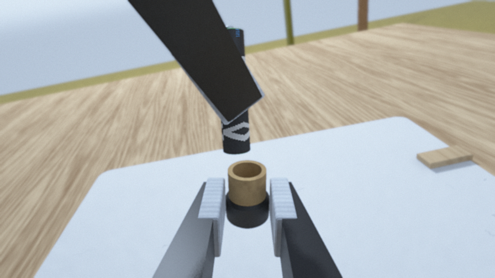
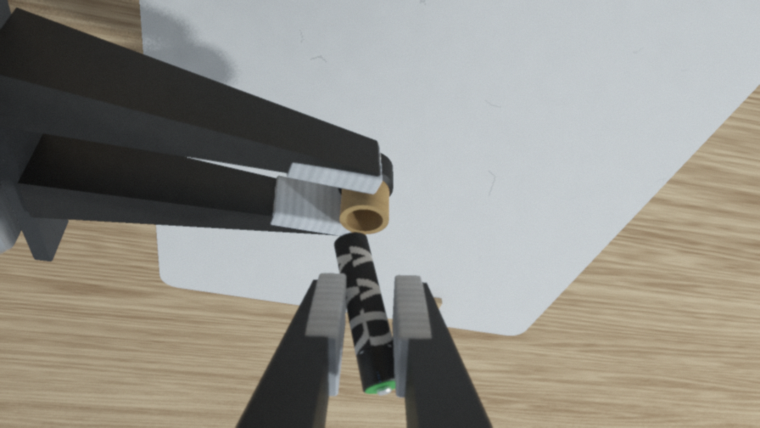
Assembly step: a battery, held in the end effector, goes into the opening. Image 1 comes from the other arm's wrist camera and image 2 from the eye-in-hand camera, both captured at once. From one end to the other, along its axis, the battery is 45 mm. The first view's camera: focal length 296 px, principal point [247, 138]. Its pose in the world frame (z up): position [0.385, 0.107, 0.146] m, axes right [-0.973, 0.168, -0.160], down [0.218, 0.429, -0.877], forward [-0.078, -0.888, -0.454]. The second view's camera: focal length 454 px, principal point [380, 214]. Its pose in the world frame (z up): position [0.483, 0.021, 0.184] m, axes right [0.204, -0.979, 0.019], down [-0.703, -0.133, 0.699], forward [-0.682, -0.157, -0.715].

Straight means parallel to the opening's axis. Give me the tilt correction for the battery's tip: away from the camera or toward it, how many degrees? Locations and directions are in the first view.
Away from the camera, 14°

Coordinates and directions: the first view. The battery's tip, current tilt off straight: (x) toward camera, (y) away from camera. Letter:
x

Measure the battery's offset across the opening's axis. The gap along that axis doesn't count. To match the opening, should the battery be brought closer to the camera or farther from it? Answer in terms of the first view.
Farther

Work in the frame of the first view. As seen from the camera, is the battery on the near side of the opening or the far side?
near

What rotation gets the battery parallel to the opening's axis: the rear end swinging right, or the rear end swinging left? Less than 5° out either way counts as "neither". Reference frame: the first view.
neither

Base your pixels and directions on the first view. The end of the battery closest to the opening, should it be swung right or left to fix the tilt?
It should be swung left.
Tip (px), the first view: [236, 151]
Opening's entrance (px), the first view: [247, 169]
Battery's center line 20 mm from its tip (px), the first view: [233, 98]
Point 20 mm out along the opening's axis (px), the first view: [246, 125]
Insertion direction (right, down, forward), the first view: [0.01, 0.90, 0.44]
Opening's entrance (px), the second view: [364, 220]
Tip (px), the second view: [350, 240]
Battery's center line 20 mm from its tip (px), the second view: [364, 300]
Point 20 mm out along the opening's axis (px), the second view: [362, 274]
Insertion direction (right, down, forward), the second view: [0.01, -0.80, 0.60]
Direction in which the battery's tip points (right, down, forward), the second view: [-0.22, -0.80, 0.55]
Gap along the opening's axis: 12 mm
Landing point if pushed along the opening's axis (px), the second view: [352, 210]
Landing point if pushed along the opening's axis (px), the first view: [237, 177]
